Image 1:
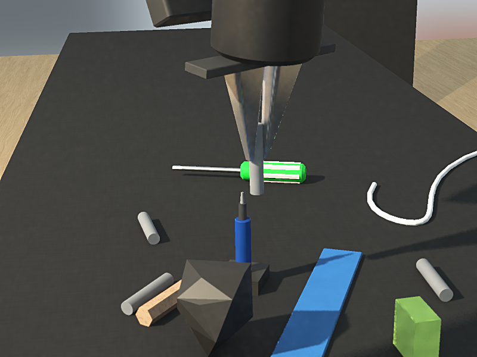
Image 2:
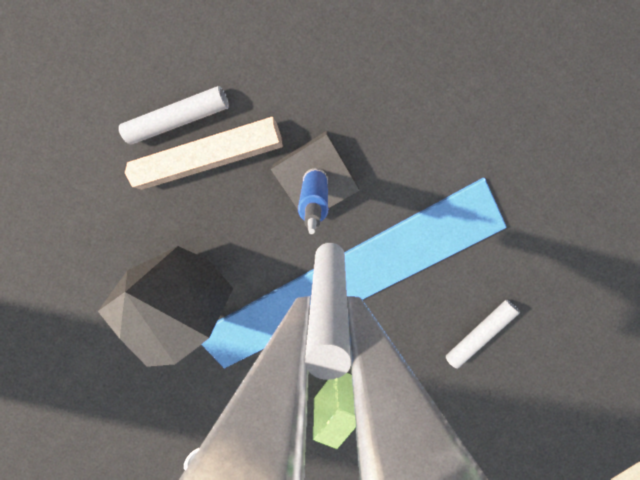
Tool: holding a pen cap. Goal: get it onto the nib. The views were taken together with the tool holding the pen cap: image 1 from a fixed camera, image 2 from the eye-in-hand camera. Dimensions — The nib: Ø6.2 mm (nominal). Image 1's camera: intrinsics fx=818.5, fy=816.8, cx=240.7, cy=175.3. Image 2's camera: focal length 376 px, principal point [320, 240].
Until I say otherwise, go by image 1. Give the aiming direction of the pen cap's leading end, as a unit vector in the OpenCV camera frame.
[0.03, 0.94, 0.35]
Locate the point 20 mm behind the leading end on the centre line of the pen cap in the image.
[256, 166]
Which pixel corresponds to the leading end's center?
[257, 193]
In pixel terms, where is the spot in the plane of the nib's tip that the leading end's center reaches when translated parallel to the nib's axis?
[257, 193]
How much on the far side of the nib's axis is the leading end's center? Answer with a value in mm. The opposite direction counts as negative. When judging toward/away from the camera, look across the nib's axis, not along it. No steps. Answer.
-2
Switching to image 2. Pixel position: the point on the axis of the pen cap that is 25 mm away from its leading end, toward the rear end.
[329, 296]
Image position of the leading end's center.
[330, 255]
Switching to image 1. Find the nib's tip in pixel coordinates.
[242, 192]
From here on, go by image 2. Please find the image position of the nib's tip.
[311, 231]
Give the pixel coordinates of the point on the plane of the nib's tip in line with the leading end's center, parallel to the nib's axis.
[330, 255]
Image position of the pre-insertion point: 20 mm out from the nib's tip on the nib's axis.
[309, 259]
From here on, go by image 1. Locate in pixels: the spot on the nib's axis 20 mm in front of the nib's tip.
[241, 165]
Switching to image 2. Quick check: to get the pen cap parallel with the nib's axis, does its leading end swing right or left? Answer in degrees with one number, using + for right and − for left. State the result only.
-1
